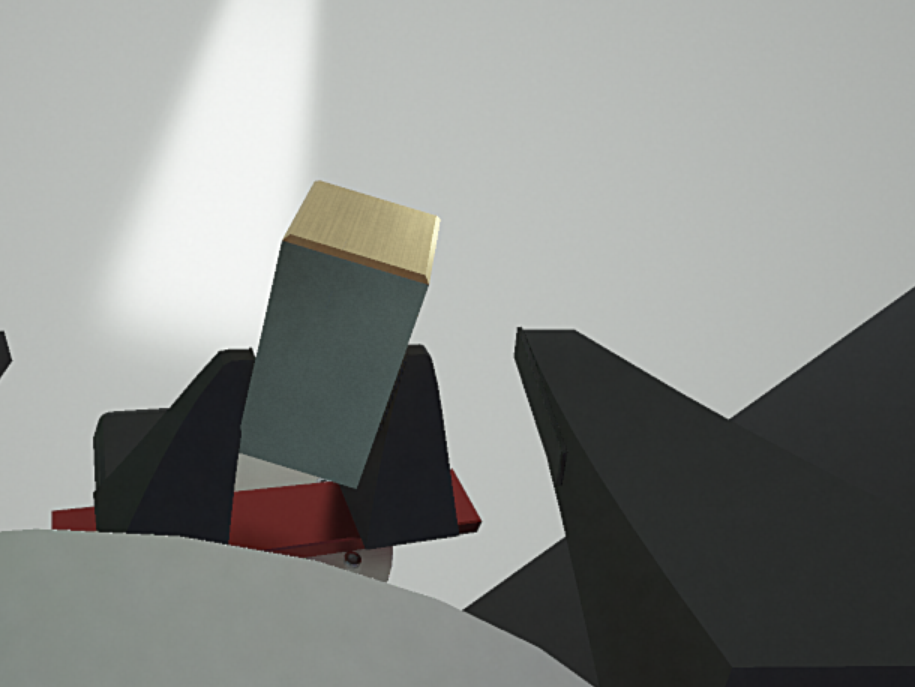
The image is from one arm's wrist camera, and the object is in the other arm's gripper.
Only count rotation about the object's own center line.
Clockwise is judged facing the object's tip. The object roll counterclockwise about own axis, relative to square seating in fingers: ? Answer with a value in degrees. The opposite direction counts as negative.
-30

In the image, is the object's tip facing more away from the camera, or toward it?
toward

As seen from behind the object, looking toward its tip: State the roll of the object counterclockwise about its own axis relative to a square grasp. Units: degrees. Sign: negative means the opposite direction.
+30
